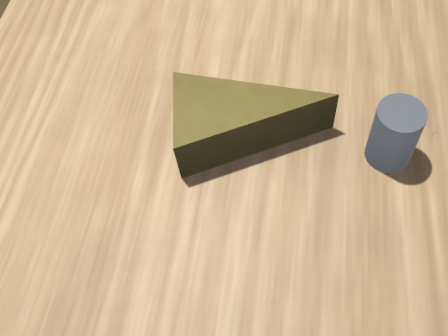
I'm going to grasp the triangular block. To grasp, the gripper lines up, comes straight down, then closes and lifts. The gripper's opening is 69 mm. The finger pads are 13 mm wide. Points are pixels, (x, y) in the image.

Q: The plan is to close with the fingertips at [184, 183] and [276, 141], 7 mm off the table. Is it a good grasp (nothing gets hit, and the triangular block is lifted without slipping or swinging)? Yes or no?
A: No
